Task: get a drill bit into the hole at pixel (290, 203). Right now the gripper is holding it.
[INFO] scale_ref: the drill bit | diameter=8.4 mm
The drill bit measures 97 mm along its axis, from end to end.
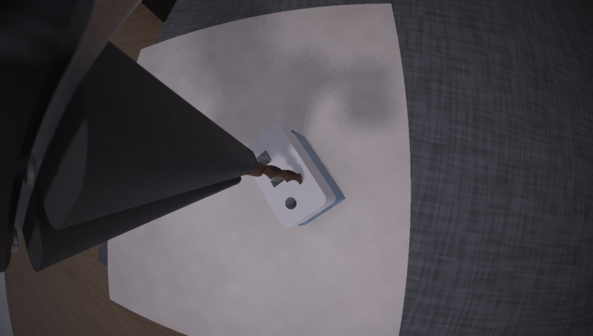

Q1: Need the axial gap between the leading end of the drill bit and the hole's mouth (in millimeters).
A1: 7.6 mm

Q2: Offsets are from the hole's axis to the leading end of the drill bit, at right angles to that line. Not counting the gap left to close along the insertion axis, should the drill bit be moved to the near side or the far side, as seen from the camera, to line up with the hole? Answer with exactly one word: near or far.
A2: far

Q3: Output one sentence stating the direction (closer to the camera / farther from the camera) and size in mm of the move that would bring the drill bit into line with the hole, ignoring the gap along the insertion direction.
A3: Move it 10.5 mm farther from the camera.

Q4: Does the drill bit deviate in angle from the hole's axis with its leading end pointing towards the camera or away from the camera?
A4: Towards

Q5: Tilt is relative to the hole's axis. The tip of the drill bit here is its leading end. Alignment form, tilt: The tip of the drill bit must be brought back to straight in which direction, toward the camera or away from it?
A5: The tip must be brought back 4° away from the camera.

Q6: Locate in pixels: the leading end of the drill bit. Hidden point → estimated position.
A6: [300, 178]

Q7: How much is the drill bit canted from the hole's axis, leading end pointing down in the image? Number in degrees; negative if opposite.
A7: 3

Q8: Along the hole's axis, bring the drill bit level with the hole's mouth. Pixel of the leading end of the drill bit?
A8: [303, 179]
